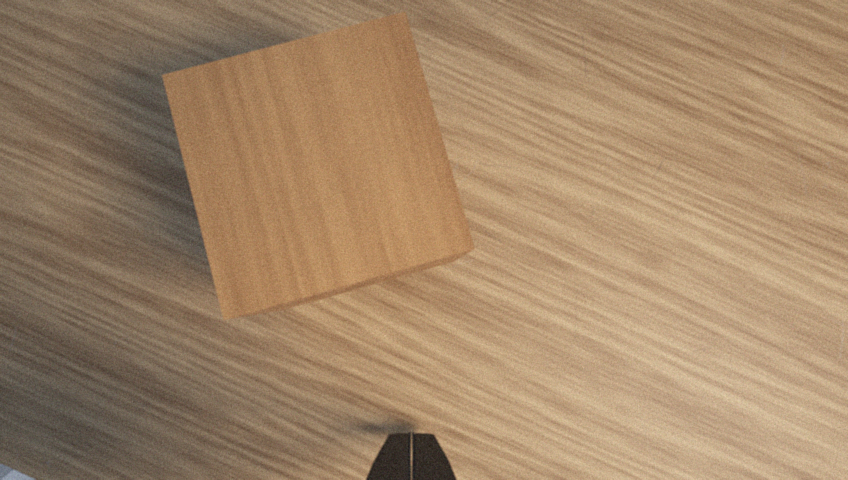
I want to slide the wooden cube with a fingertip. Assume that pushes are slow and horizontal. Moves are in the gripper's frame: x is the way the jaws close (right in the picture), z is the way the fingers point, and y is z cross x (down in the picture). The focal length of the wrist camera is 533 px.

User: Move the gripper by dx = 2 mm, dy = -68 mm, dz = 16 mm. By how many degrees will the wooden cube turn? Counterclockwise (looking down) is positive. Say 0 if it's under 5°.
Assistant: 24

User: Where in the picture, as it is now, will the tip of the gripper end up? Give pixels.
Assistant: [420, 207]

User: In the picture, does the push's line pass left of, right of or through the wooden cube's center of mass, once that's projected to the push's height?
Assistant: Right of it
